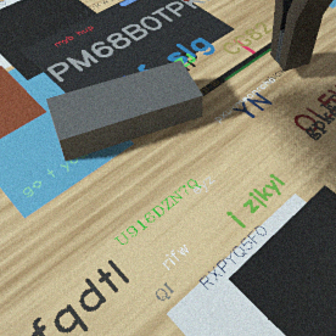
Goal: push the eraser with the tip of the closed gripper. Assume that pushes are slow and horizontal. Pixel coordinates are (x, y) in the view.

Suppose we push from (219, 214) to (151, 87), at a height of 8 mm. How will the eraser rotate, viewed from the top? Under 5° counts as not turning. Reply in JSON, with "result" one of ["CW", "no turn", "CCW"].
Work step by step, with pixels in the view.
In the view, it goes mostly up.
The center of mass is at (126, 107).
The push's line passes right of the center of mass.
Pushing up, right of the center of mass, turns it counterclockwise.
Answer: {"result": "CCW"}
